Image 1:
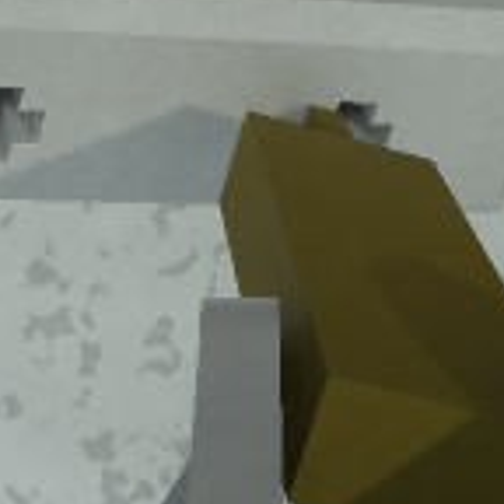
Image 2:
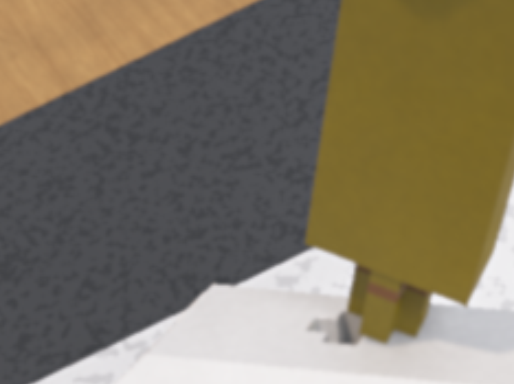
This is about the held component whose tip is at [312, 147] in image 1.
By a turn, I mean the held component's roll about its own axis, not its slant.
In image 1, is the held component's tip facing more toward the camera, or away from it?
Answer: Away
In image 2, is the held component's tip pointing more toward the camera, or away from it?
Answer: Away
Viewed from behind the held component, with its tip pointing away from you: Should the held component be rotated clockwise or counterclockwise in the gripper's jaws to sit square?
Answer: Counterclockwise
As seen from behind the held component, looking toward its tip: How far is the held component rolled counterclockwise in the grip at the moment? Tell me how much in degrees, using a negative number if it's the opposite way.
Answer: -17
